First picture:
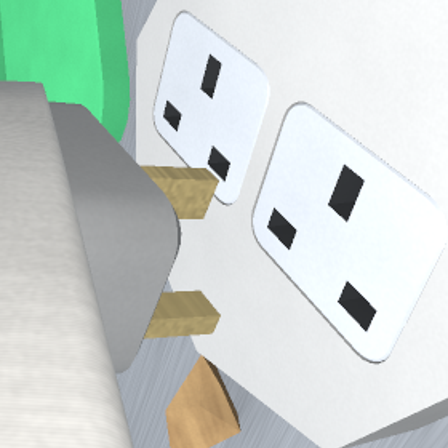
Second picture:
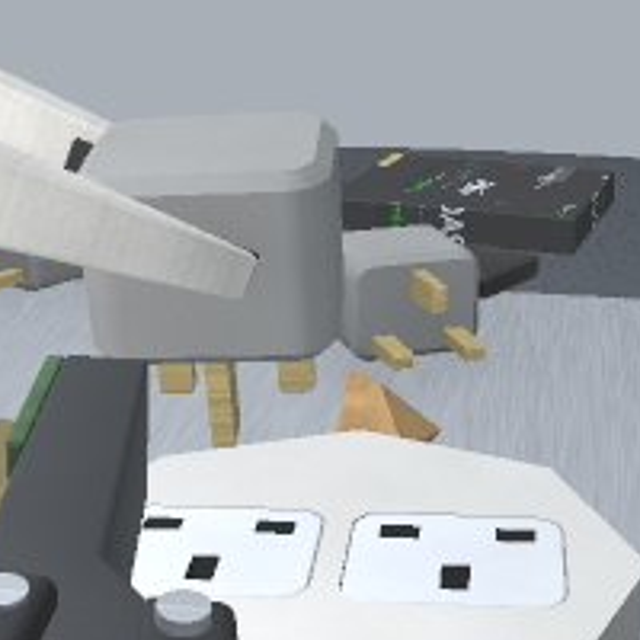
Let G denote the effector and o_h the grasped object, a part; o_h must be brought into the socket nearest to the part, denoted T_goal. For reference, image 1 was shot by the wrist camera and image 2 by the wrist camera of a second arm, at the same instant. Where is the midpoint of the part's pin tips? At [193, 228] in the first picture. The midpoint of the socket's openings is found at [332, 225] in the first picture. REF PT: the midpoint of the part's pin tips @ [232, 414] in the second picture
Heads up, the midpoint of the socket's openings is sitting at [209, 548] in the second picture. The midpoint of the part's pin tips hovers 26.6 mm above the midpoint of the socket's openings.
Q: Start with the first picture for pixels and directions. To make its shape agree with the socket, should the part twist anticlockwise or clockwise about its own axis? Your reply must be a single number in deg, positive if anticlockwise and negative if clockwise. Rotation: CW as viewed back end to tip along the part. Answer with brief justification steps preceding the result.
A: Across its tip, its midline runs from [172, 279] to [215, 174]
Matched to the socket, that would run from [170, 277] to [216, 175]
So it's rolled about 3° anticlockwise
So: -3
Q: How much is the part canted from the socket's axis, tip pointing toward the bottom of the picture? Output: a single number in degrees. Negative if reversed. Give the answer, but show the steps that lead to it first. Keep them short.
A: Tip at [193, 228]
20 mm back along its center line: [97, 228]
If it were straight, that would be at [92, 242]
The difference has a component of 12.5 px toward the top of the picture
At about 5.99 px/mm, that's 12.5 / 5.99 = 2.1 mm
Its back end leans asin(2.1 / 20) = 6° that way, so its tip points toward the bottom of the picture
So: +6
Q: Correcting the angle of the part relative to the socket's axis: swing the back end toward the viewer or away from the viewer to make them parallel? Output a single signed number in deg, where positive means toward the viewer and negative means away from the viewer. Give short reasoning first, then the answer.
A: If it were straight, the part would be seen about 58° from end-on
It's seen about 52° from end-on
Its back end leans 58 - 52 = 6° toward the viewer, so its tip points away from the viewer
So: -6
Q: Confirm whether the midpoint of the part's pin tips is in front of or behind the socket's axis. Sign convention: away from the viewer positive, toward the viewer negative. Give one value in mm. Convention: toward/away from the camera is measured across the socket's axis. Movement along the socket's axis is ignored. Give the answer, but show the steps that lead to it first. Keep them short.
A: The first picture: tip at [193, 228], socket at [332, 225]
The second picture: tip at [232, 414], socket at [209, 548]
Let g be the gap along the axis, d the offset away from the first picture's camera, and s the offset downward in the first picture
s ≈ -2.9 mm
In the first picture it looks 23.0 mm out along the axis: 0.75 g + 0.66 d + 0.01 s = 23.0
In the second picture it looks 5.5 mm across the axis (right is positive): 0.85 d - 0.52 s = 5.5
Solving: g = 26.6 mm, d = 4.7 mm
So: +4.7
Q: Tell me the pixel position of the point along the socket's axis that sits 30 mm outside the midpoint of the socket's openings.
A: [193, 245]
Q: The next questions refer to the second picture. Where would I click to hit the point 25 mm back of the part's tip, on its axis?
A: [219, 289]
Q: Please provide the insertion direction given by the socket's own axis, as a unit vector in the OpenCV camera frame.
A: [0.02, 0.88, 0.48]
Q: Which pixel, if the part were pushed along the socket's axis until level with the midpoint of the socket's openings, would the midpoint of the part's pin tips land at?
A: [238, 546]
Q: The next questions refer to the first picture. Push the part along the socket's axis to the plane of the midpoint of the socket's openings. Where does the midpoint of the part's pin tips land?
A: [312, 212]
